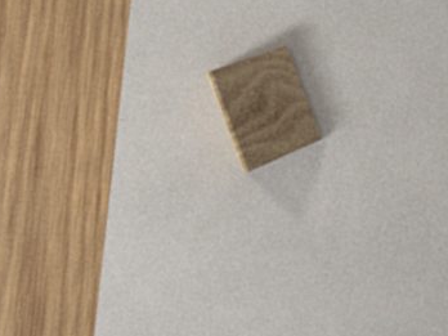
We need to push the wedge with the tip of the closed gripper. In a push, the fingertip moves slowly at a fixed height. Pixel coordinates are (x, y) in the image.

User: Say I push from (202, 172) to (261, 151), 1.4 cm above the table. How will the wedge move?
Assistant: It slides, and turns counterclockwise by about 35° (seen from above).
